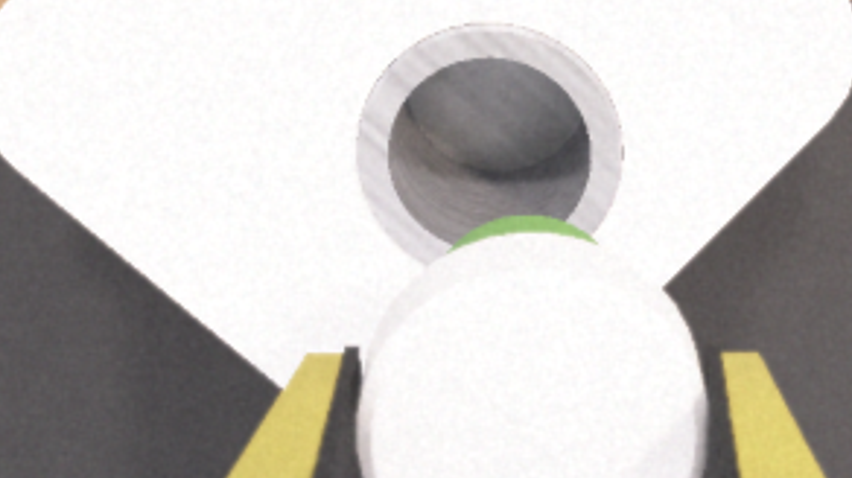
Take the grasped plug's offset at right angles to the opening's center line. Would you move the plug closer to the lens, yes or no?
Yes
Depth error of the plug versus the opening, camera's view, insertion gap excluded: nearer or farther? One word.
farther
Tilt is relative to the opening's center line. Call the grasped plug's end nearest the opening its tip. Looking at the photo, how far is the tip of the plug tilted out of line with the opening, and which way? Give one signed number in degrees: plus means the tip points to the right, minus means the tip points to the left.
-2°
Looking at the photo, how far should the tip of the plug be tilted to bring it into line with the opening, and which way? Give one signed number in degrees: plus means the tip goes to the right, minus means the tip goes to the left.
2°
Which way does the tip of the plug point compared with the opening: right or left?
Left
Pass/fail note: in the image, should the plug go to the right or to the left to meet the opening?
To the left
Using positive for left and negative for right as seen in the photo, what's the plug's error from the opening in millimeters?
-3.9 mm
